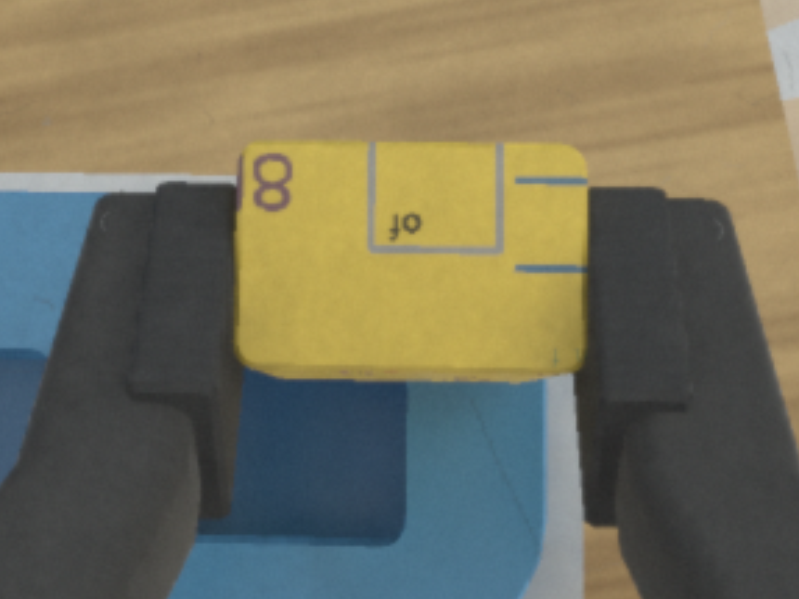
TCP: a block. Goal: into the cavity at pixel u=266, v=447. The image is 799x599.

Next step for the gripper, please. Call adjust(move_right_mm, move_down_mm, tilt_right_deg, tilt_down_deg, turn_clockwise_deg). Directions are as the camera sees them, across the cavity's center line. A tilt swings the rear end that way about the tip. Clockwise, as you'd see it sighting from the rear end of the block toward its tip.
adjust(-12.0, 13.4, -1, -2, 0)
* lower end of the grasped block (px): (402, 290)
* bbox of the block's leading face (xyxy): [264, 200, 538, 382]
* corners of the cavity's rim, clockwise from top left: (130, 350), (407, 355), (405, 547), (122, 540)
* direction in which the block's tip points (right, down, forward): [0.03, 0.15, 0.99]
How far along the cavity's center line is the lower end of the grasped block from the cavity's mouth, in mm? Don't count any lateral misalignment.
Can't tell exactly when looking along the axis: roughly 0 to 16 mm. A side view would settle it.
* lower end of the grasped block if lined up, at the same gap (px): (263, 447)
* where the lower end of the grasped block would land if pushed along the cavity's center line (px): (402, 294)
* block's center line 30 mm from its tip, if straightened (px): (401, 249)
